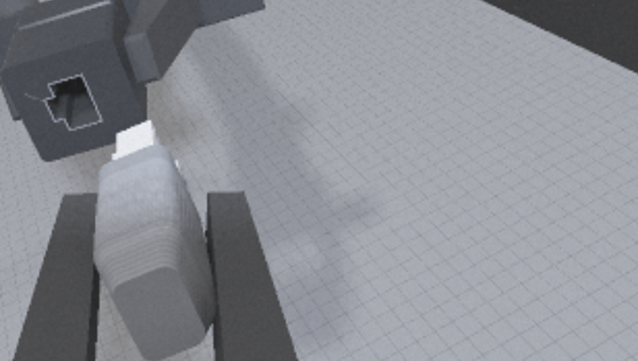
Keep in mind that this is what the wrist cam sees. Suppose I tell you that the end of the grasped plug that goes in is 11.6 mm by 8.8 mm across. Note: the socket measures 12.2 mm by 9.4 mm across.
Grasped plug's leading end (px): (146, 153)
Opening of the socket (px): (75, 102)
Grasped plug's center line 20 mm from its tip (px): (151, 215)
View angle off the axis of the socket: 35°
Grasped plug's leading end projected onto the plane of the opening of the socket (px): (144, 82)
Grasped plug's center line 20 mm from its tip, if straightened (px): (148, 236)
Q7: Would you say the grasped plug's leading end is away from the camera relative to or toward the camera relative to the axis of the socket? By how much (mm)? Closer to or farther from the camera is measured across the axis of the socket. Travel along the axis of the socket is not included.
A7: 6.0 mm toward
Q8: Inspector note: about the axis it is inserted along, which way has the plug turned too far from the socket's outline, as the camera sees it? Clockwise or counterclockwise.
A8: counterclockwise
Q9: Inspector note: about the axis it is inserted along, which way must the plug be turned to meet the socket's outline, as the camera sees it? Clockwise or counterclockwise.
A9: clockwise
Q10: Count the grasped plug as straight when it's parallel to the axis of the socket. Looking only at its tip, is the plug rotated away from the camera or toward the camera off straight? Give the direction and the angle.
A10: Away from the camera, 11°
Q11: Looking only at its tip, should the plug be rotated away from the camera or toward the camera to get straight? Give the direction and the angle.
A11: Toward the camera, 11°
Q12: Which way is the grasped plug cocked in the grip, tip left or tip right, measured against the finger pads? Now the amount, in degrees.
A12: 3° left
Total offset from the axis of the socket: 15.6 mm
